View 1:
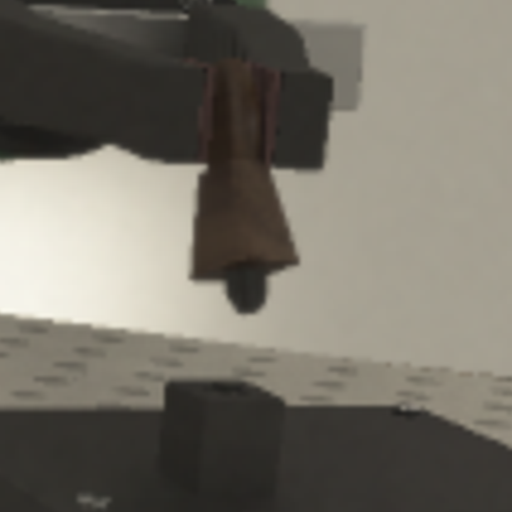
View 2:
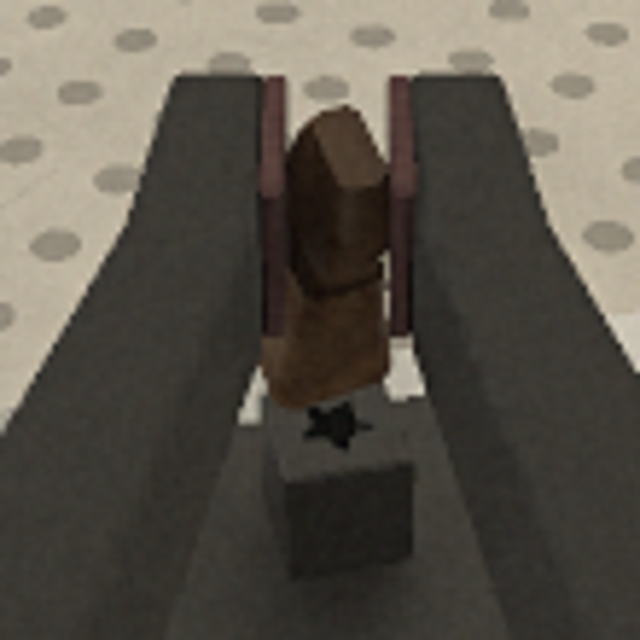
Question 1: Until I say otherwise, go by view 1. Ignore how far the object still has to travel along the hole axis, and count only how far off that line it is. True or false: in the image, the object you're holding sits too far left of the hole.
False
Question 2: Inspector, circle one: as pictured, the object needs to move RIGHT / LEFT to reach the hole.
Left
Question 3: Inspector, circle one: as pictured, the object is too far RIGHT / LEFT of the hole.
Right
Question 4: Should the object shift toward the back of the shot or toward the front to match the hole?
Toward the front
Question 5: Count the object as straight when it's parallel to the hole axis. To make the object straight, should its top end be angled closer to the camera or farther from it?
It should be angled closer to the camera.
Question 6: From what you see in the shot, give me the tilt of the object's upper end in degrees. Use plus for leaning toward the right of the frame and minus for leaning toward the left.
-12°
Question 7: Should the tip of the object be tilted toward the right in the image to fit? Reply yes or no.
no
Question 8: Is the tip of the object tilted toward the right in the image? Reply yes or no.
yes
